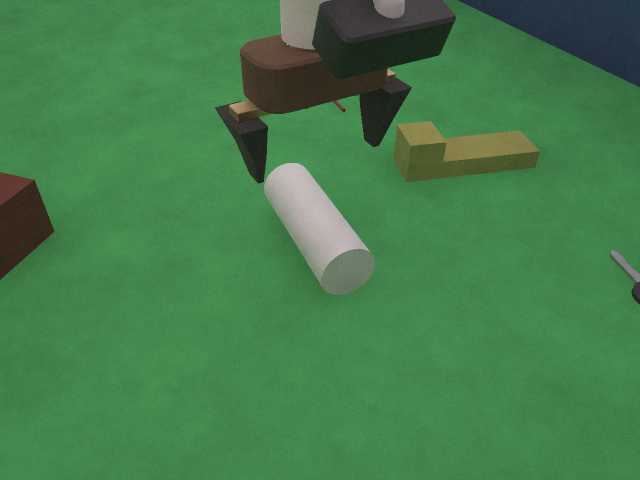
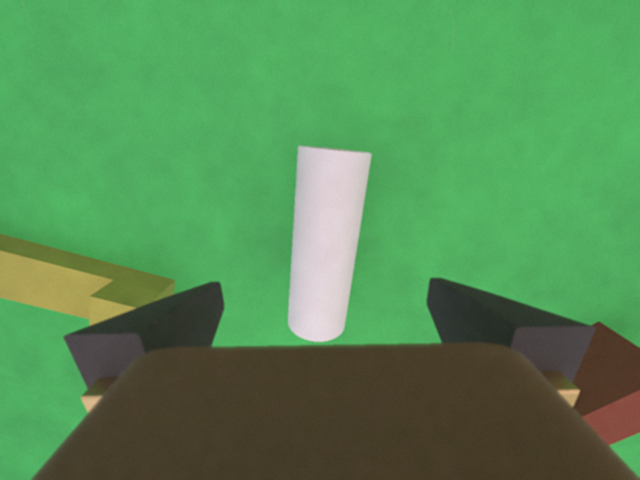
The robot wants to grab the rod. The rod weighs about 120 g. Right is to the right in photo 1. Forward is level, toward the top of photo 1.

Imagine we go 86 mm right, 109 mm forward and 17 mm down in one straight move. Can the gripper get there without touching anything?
Yes
